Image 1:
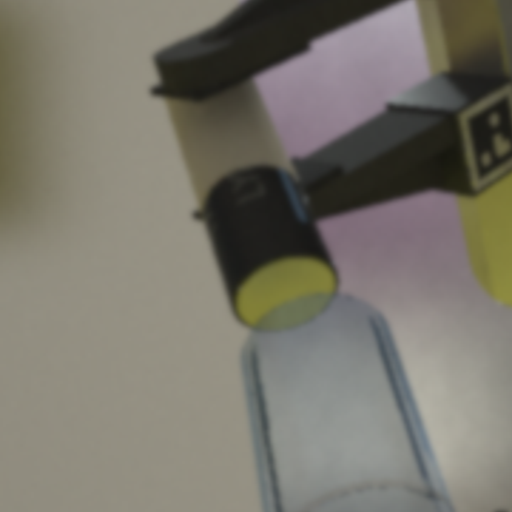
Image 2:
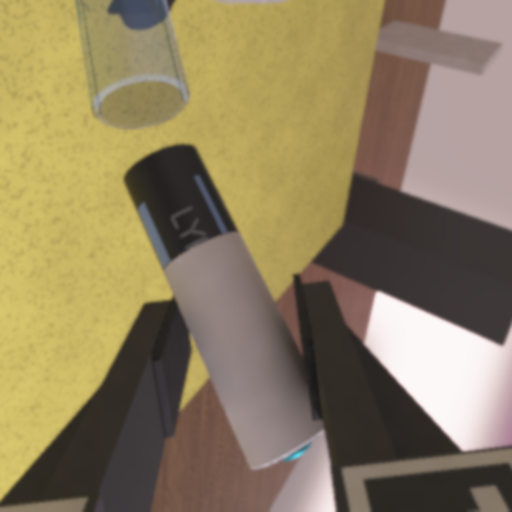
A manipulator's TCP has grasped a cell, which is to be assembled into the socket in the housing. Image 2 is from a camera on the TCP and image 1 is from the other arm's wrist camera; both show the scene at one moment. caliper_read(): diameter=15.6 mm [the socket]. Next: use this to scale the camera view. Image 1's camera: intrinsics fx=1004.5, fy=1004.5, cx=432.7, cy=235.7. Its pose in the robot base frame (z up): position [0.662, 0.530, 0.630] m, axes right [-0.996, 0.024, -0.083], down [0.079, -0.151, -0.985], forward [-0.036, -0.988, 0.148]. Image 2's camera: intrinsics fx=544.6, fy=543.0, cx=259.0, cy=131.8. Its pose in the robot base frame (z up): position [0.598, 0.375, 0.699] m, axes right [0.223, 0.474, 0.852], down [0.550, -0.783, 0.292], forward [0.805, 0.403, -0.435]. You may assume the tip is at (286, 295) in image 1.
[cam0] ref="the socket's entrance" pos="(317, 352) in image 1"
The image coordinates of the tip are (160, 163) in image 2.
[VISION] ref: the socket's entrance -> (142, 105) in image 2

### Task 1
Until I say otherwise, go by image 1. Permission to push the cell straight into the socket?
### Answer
No. Swing the cell's tail end 6° right and 11° farther from the camera, pivoting on its tip. Move the cell 0.0021 m right and 0.0006 m farther from the camera. Then guide it straight in.
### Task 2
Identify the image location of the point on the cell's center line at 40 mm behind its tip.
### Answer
(218, 113)
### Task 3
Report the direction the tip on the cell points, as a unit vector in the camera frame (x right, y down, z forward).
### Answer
[0.36, 0.66, -0.66]
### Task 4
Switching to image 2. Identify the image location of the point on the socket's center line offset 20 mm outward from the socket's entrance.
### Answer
(162, 202)
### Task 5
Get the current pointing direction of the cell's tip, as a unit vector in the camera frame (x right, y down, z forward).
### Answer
[-0.46, -0.82, 0.34]
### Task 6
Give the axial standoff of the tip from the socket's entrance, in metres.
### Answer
0.0118 m
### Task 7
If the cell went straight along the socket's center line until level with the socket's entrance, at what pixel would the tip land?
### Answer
(148, 109)
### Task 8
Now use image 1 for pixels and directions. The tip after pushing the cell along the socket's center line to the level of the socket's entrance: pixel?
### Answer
(299, 353)
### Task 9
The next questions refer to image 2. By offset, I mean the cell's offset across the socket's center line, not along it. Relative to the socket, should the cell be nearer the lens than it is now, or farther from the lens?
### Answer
Nearer
